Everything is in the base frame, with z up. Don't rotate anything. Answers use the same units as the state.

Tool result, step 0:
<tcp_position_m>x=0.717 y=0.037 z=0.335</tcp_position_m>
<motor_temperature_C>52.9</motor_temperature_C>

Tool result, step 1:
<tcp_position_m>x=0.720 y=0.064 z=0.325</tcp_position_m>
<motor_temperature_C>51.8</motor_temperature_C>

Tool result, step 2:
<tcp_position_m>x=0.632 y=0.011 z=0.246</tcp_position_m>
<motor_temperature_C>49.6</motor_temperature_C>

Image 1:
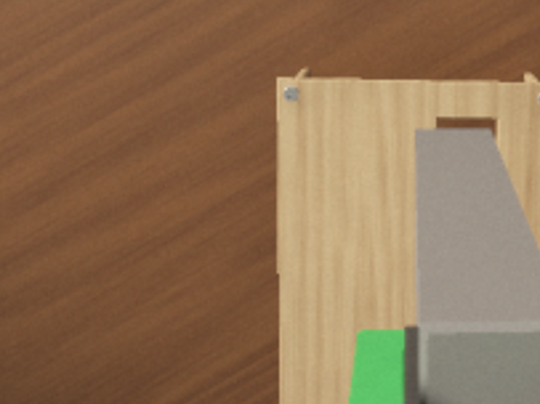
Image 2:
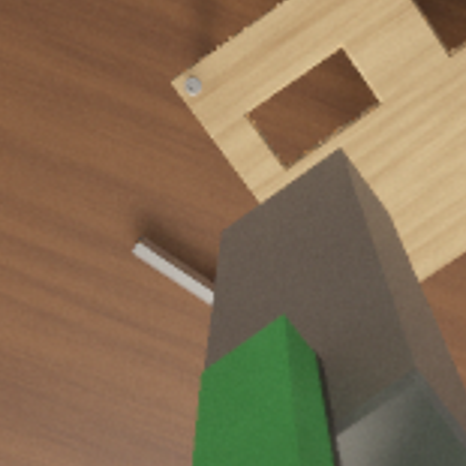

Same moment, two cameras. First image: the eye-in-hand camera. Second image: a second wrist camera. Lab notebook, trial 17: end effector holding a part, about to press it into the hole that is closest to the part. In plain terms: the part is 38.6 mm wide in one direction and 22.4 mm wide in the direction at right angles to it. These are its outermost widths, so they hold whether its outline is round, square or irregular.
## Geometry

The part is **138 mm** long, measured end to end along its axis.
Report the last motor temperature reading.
49.6 C

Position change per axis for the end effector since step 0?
x=-0.085 y=-0.026 z=-0.089
